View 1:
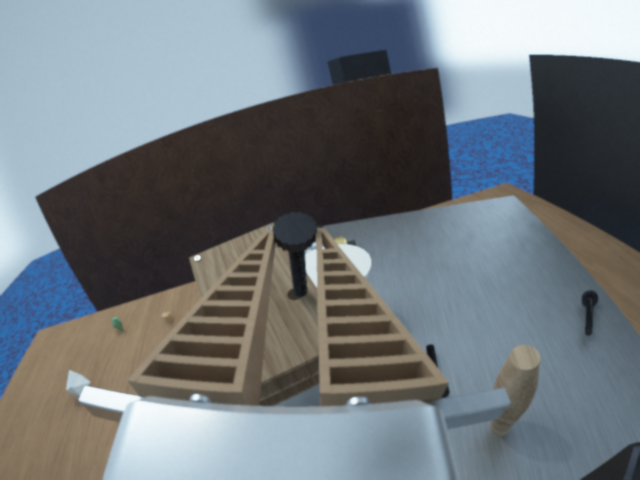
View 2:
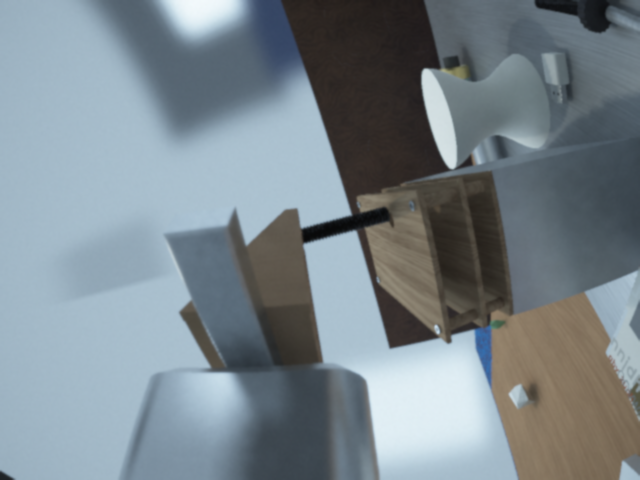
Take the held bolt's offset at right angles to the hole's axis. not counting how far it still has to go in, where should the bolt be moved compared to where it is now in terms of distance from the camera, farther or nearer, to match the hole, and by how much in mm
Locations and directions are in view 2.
farther, 1.8 mm
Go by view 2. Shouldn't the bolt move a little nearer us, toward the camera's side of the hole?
No
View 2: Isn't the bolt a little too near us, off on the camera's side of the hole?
Yes
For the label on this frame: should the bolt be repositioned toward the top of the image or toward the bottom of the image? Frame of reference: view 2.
Bottom
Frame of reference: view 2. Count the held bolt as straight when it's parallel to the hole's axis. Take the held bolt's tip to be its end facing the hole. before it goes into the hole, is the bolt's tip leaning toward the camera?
no
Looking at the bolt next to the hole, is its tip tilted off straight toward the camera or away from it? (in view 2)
Its tip is tilted off away from the camera.
